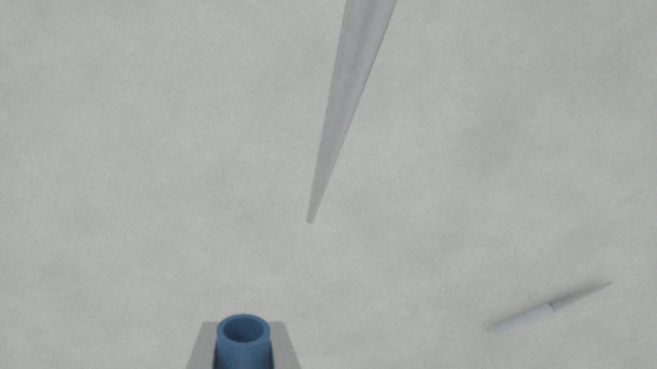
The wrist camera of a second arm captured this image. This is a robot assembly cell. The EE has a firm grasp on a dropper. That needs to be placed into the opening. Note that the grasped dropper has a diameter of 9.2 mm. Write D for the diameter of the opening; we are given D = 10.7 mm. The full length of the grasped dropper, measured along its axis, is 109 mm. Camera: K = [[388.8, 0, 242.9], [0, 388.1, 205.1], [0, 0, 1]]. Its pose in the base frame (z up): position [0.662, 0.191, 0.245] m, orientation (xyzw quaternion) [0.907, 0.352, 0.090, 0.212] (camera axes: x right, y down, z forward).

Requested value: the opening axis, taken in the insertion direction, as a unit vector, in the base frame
[0.67, -0.73, 0.14]

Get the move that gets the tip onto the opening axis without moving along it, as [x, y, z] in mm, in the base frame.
[-14.2, -10.8, 10.9]

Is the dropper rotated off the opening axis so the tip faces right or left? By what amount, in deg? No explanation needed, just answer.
Left, 8 deg

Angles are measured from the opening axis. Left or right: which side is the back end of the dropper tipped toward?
Right

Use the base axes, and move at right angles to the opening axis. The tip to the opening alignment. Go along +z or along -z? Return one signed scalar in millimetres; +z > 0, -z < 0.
+11

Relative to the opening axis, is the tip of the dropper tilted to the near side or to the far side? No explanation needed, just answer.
Far side

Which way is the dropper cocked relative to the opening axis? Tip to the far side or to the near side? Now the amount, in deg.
Far side, 18 deg

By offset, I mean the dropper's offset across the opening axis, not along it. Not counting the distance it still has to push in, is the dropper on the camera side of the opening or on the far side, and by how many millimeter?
On the far side, 13 mm.

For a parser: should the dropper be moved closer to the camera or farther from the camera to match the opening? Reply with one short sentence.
It should be moved closer to the camera.

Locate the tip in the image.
(309, 221)

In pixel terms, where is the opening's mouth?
(243, 329)

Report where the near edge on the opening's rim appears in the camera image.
(241, 342)

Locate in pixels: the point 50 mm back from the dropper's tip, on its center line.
(366, 19)

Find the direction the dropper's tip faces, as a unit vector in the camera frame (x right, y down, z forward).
[-0.11, 0.79, 0.60]

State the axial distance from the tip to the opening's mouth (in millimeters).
26 mm

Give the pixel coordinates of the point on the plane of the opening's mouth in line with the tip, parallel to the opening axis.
(304, 305)

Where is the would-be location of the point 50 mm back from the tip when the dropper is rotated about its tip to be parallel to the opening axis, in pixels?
(321, 14)
